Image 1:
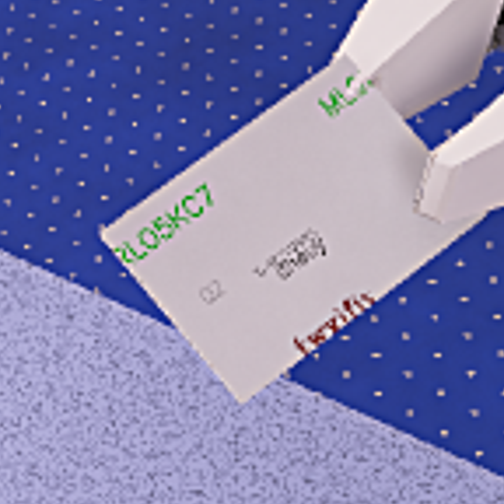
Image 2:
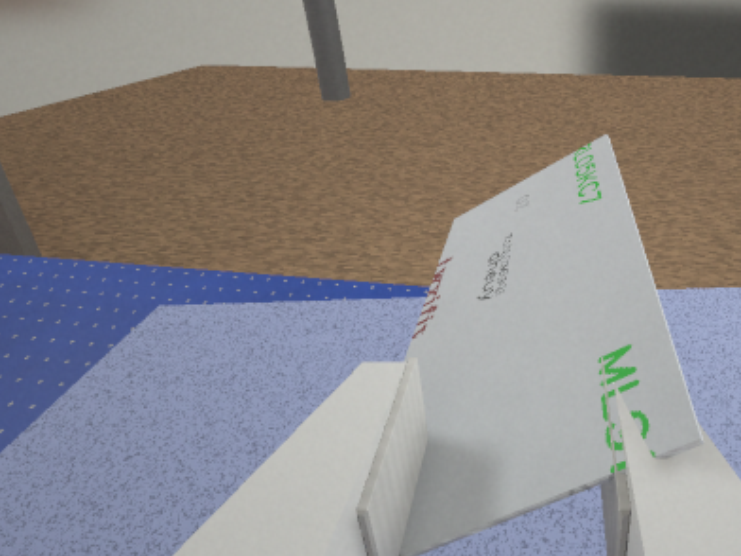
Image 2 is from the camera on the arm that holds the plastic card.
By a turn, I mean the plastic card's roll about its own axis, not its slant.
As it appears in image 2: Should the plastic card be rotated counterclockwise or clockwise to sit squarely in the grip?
Clockwise

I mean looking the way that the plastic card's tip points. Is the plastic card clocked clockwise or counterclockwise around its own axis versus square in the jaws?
Counterclockwise

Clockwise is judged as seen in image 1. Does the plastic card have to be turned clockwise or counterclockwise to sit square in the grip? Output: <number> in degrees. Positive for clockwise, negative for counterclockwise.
-32
